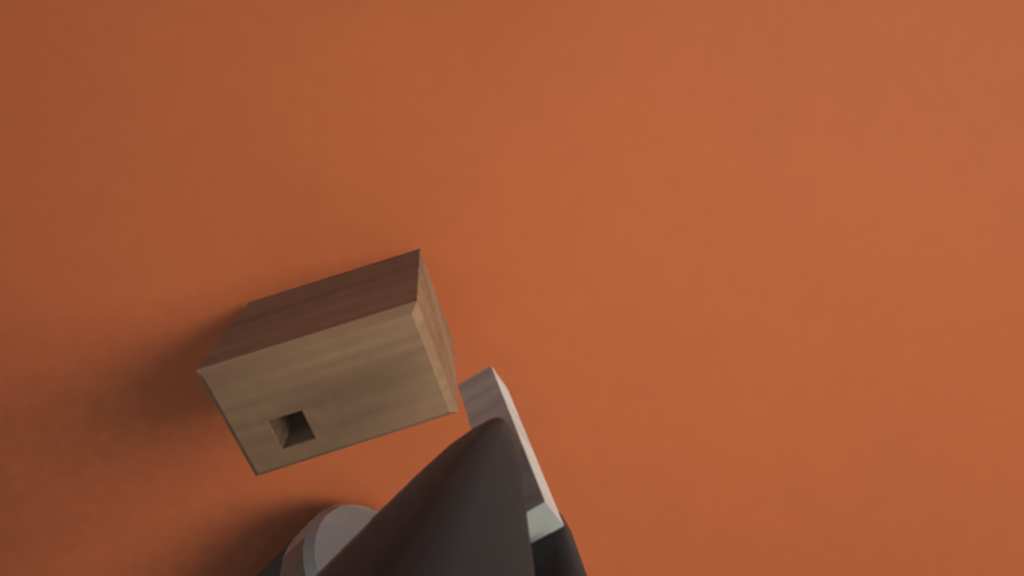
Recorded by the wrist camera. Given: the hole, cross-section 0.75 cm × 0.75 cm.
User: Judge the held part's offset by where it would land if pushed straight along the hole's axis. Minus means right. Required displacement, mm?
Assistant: 35.9 mm

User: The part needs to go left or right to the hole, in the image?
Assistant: Left

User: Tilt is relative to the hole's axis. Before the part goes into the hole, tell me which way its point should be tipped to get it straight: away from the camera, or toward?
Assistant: Away

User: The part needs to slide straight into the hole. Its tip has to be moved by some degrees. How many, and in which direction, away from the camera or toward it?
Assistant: 9 degrees, away from the camera.

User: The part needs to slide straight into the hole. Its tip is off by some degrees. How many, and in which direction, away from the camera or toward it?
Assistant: 9 degrees, toward the camera.

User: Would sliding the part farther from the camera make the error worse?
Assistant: No

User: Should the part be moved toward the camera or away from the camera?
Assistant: away from the camera

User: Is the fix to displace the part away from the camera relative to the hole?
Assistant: Yes

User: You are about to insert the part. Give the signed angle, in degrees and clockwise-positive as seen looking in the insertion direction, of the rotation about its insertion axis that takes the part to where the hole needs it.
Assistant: +12°

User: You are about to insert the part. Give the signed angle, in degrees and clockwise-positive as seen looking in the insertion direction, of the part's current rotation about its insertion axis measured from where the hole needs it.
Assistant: -12°

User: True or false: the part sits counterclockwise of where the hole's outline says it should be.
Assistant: True.

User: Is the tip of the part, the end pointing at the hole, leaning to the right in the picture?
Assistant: No

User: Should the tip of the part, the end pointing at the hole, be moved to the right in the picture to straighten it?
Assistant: Yes
